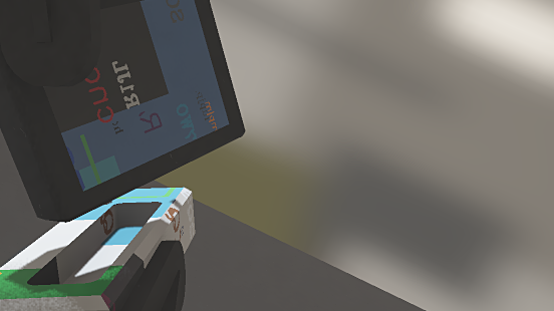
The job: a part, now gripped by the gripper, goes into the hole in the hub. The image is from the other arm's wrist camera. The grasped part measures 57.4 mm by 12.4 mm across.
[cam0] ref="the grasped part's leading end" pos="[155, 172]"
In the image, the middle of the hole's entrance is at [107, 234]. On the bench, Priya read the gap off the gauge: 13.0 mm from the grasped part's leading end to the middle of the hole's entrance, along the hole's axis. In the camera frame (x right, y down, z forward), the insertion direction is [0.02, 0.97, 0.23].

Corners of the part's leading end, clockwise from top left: [42, 219], [218, 136], [244, 135], [67, 222]
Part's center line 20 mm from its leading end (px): [129, 94]
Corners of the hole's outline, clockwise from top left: [22, 285], [115, 203], [163, 201], [96, 282]
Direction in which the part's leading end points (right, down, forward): [0.21, 0.92, 0.32]
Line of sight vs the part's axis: 76°
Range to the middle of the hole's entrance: 15.1 cm
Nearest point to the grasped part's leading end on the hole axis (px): [101, 182]
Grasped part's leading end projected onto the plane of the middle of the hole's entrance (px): [159, 222]
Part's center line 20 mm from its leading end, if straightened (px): [147, 91]

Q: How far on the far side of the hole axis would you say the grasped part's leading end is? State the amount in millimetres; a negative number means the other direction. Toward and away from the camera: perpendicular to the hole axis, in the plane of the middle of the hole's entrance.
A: +5.5

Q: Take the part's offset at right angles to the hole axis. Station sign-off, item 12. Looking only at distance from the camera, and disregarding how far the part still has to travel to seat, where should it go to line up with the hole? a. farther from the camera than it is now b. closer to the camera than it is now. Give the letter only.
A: b

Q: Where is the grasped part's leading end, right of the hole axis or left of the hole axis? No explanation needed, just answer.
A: Right

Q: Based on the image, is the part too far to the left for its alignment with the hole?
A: No

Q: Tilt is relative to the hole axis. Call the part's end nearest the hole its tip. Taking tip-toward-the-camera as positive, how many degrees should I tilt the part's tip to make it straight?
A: 2 degrees

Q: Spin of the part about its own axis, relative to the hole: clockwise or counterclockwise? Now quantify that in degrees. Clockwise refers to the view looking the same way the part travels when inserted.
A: Clockwise, 39°

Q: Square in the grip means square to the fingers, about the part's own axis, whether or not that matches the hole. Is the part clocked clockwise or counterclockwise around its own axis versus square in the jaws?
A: Clockwise
